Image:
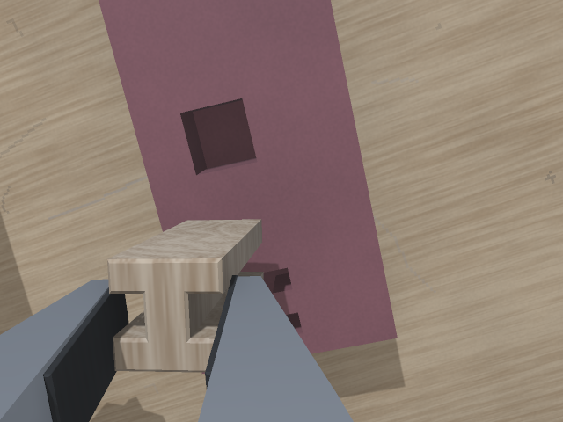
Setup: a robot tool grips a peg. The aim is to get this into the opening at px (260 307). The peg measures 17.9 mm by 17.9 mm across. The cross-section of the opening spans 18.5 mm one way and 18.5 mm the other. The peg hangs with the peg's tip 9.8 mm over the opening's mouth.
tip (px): (225, 256)
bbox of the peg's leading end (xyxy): [190, 221, 261, 291]
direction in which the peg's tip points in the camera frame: [0.10, -0.12, 0.99]
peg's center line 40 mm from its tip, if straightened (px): (188, 325)
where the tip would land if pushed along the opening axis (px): (231, 245)
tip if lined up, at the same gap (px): (257, 322)
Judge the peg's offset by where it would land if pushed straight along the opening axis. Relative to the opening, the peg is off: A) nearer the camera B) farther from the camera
A
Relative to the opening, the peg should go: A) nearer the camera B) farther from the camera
B
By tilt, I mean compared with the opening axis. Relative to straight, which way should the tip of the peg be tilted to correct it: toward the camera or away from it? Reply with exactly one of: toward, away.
toward
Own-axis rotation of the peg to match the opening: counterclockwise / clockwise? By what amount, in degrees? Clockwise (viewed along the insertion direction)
counterclockwise, 11 degrees
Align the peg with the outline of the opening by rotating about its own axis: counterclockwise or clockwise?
counterclockwise
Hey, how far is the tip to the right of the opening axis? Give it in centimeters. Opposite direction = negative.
-1.3
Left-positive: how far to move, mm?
-13 mm
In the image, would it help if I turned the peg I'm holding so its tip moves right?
No
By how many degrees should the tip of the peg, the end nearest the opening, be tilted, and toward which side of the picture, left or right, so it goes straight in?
4° to the left
